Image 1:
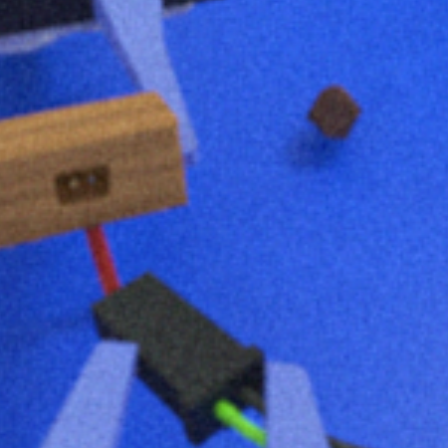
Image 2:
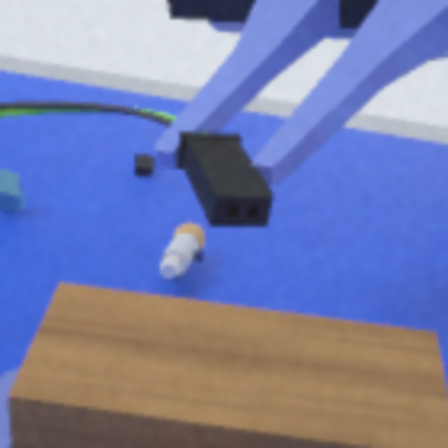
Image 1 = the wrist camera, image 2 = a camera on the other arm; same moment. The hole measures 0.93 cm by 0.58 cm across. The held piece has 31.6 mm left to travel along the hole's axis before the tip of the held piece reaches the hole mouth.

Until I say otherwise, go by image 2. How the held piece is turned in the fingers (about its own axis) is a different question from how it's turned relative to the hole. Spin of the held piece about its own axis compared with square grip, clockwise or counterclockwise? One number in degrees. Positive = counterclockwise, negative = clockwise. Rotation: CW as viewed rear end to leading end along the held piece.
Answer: 16

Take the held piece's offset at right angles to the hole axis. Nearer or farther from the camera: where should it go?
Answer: nearer

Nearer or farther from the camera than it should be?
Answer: farther

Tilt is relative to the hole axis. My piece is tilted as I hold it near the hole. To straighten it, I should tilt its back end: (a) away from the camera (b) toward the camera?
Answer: b

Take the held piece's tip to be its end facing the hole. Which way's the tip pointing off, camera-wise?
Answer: Toward the camera.

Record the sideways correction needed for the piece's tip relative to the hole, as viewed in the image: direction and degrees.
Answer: Left, 21°

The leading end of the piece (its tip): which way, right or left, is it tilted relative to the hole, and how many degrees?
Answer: Right, 21°

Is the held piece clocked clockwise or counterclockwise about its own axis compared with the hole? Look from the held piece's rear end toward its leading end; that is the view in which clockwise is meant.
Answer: counterclockwise

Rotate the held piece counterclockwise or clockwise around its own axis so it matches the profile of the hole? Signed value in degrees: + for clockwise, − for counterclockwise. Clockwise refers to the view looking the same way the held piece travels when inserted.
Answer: 5
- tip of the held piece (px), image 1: [122, 302]
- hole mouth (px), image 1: [83, 185]
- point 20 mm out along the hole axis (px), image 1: [104, 243]
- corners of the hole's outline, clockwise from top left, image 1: [53, 175], [108, 163], [113, 194], [59, 206]
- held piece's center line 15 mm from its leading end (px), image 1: [194, 367]
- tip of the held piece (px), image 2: [243, 211]
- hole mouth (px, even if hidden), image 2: [220, 356]
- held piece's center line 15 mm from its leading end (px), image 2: [216, 165]
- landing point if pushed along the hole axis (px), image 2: [219, 371]
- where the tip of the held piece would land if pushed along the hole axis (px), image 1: [85, 197]
